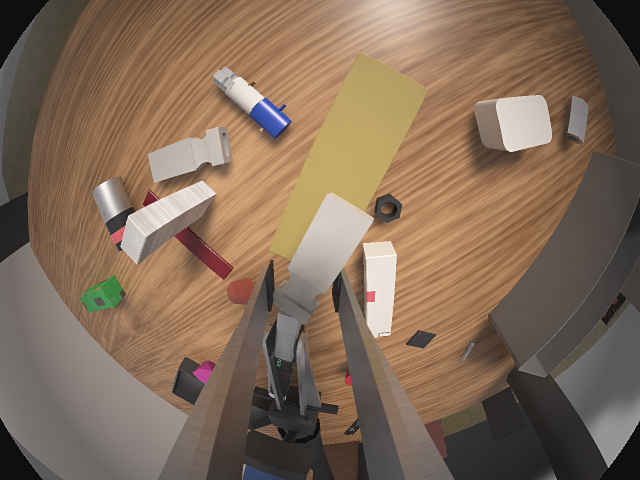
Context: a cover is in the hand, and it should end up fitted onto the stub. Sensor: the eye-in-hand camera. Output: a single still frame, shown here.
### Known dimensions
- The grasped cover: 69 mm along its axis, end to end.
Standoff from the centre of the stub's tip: 6.4 mm
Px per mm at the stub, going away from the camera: 1.2
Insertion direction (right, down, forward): [-0.19, 0.85, 0.49]
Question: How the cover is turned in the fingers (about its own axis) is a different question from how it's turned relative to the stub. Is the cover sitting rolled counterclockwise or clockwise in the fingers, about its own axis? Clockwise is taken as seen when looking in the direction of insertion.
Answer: Clockwise
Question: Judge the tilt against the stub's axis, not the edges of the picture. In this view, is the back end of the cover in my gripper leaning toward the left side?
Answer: No
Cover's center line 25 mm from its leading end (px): (309, 277)
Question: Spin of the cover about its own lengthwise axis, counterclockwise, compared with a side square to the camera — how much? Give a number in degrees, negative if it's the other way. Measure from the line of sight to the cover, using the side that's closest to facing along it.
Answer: -5
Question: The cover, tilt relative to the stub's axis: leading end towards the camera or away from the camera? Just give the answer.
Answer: Towards
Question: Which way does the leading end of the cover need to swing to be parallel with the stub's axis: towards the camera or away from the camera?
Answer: Away
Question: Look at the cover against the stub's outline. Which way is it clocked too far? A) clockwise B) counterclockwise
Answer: A
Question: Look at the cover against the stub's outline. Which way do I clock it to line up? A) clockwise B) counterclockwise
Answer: B
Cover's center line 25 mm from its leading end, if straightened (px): (296, 275)
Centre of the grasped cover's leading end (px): (291, 307)
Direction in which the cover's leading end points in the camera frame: [-0.46, 0.79, 0.40]
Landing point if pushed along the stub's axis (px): (290, 314)
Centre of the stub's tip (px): (290, 314)
